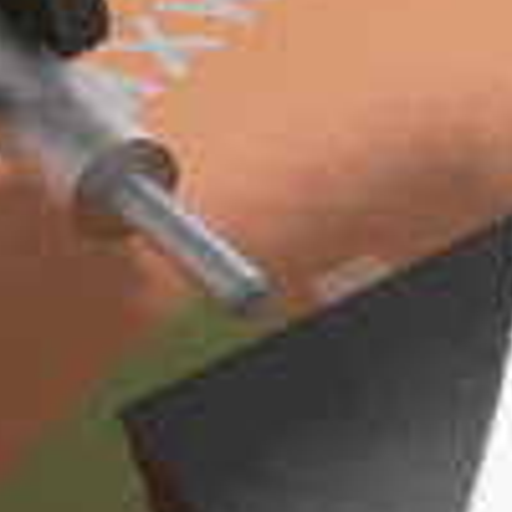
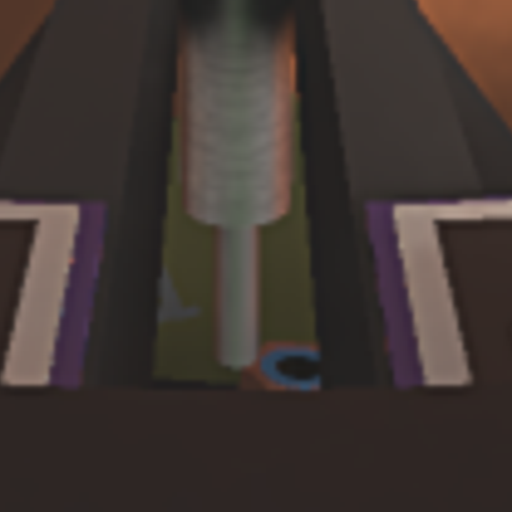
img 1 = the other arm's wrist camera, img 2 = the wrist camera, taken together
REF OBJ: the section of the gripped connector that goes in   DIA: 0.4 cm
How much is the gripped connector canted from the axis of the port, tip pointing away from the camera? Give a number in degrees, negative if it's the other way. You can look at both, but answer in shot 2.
1
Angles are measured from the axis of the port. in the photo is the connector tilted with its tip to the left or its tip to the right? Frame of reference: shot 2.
right
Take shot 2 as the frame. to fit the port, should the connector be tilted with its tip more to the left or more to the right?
left
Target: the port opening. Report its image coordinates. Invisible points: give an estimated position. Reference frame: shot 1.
(347, 310)
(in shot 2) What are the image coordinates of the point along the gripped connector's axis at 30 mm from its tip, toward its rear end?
(236, 82)
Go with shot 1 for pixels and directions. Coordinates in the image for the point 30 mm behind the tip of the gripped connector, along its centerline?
(47, 123)
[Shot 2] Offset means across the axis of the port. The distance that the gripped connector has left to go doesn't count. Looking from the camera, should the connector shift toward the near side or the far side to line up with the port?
Far side
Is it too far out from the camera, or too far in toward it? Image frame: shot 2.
Too far in toward the camera, 3.6 mm.
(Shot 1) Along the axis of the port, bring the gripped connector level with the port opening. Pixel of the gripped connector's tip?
(270, 319)
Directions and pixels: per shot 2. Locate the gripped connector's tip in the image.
(236, 360)
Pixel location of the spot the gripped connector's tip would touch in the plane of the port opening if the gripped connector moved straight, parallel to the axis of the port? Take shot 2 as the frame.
(233, 380)
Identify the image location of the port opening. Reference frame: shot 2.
(298, 368)
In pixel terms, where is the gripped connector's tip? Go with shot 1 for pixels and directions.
(254, 301)
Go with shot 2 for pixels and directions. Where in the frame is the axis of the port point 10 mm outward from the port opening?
(311, 284)
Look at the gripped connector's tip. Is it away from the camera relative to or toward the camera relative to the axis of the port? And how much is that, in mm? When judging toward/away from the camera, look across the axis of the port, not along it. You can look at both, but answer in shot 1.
toward, 4.9 mm
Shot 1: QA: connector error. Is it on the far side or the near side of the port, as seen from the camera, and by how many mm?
Near side, 4.9 mm
